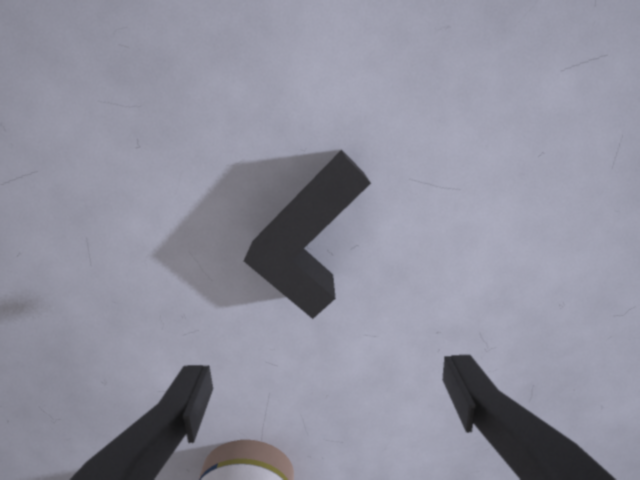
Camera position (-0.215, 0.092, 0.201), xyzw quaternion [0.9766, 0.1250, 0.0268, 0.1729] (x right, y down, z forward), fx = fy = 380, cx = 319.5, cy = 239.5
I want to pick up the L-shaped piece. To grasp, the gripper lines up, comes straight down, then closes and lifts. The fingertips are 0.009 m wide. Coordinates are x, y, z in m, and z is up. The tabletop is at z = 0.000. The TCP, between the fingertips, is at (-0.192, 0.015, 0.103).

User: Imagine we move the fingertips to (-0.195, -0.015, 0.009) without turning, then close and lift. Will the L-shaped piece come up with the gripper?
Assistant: No

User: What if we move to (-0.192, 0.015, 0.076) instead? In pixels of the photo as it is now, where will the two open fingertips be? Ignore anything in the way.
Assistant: (229, 328) and (420, 321)

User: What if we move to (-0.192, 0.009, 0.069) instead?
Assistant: (230, 332) and (411, 324)

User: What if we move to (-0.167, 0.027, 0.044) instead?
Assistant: (302, 279) and (462, 272)

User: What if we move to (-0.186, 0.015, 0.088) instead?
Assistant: (237, 351) and (444, 343)

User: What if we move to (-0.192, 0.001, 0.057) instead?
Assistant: (233, 330) and (399, 324)

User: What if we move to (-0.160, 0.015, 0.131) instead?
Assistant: (307, 477) and (594, 466)

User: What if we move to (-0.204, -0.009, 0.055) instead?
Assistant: (204, 341) and (365, 335)

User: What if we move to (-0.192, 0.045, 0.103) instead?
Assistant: (228, 296) and (479, 286)
